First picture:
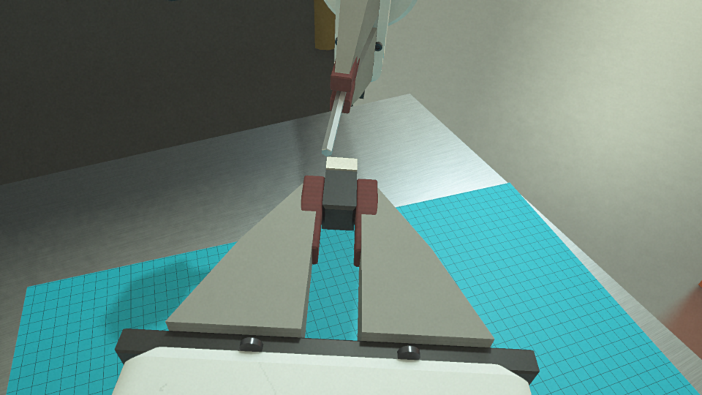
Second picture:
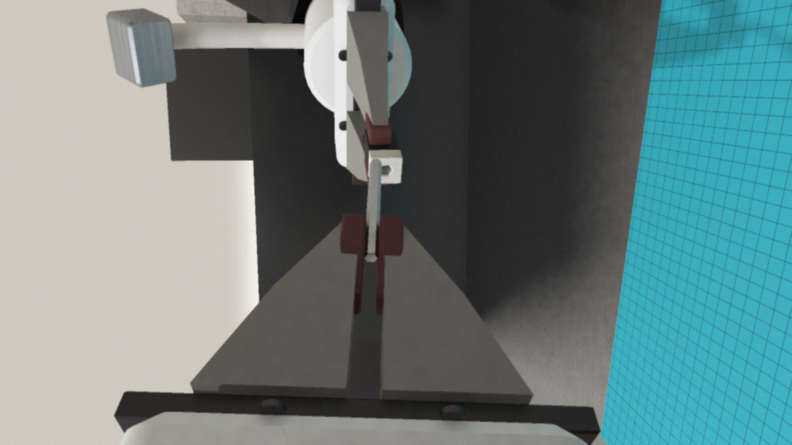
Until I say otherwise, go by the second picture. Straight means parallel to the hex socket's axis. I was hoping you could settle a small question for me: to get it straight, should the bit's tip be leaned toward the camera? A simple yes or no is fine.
No
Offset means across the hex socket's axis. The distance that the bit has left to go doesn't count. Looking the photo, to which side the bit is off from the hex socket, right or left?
Left
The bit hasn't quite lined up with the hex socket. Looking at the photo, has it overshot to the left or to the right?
It has overshot to the left.
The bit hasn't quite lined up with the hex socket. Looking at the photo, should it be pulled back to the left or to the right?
It should be pulled back to the right.
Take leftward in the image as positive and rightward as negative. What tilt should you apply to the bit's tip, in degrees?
9°
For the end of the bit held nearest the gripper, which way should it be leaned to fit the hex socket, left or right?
right
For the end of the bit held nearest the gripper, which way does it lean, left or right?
left
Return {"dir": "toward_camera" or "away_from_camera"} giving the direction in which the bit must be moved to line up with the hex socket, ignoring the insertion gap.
{"dir": "away_from_camera"}
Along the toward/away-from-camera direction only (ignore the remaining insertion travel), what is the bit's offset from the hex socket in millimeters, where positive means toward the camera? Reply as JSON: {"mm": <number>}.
{"mm": 6}
